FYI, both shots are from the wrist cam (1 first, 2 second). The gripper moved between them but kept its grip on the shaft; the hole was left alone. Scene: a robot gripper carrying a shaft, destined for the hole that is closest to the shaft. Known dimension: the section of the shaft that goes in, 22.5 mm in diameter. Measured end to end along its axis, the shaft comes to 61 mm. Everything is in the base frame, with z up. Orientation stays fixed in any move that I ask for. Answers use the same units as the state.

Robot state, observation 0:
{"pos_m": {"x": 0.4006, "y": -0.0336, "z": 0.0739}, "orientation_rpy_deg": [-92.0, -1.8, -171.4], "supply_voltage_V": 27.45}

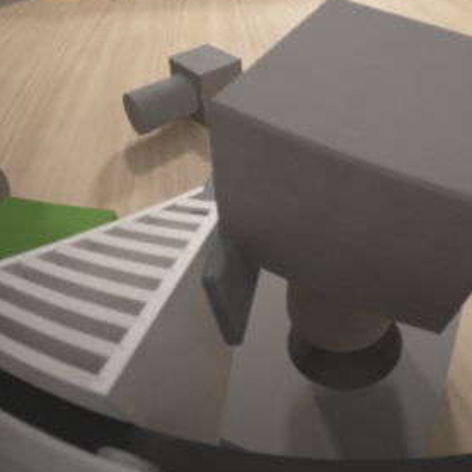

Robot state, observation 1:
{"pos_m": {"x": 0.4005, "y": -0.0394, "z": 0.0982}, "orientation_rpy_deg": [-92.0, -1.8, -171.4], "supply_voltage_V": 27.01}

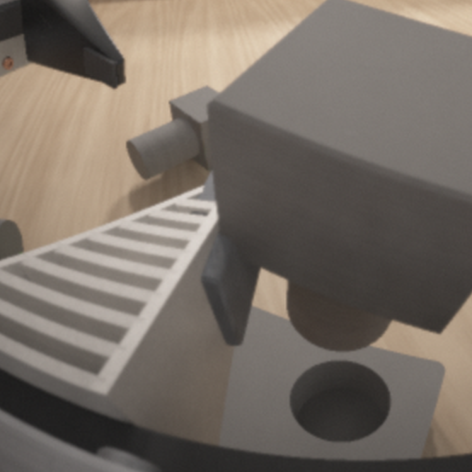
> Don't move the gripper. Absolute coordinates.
{"x": 0.4005, "y": -0.0394, "z": 0.0982}
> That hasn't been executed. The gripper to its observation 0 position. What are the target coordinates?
{"x": 0.4006, "y": -0.0336, "z": 0.0739}
